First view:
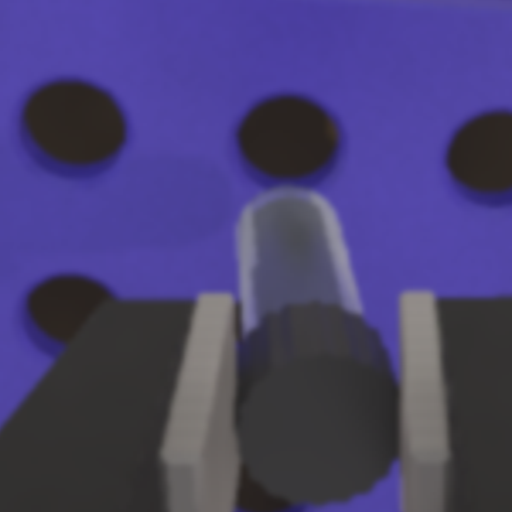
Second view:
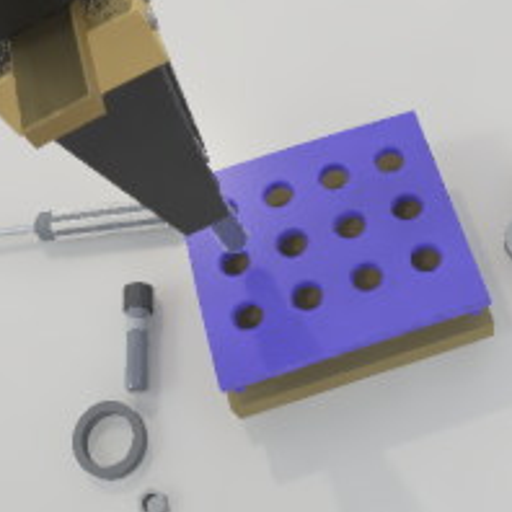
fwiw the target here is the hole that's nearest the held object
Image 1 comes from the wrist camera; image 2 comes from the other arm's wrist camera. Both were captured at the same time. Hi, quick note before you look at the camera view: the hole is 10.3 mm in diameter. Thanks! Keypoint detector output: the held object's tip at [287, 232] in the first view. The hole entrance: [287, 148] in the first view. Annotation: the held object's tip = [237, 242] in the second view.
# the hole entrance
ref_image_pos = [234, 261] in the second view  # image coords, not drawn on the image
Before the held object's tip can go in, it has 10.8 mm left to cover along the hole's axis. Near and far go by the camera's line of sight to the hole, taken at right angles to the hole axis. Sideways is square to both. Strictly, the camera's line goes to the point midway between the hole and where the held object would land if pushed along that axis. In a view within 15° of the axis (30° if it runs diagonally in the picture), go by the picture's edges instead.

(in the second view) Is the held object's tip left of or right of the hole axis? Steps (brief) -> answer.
Tip at [237, 242], hole at [234, 261]
Gap along the axis ≈ 10.8 mm
Pushed straight in, it lands at [244, 257]
Its miss has a component of 11.2 px right
Scale that way ≈ 2.93 px/mm
Offset = 11.2 / 2.93 = 3.8 mm
Answer: Right

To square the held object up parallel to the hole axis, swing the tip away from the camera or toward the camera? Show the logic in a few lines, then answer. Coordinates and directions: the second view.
Tip at [237, 242]
10 mm back along its center line: [226, 227]
If it were straight, that would be at [229, 227]
The difference has a component of 1.8 px away from the camera
At about 2.63 px/mm, that's 1.8 / 2.63 = 0.7 mm
Its rear end leans asin(0.7 / 10) = 4° that way, so its tip points toward the camera
Answer: Away

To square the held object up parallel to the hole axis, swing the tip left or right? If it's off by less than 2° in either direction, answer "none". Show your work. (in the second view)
Tip at [237, 242]
10 mm back along its center line: [226, 227]
If it were straight, that would be at [229, 227]
The difference has a component of 2.6 px left
At about 3.14 px/mm, that's 2.6 / 3.14 = 0.8 mm
Its rear end leans asin(0.8 / 10) = 5° that way, so its tip points right
Answer: Left
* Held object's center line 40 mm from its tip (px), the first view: [321, 430]
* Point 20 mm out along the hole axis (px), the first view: [288, 237]
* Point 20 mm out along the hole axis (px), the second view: [218, 233]
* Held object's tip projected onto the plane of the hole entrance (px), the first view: [287, 185]
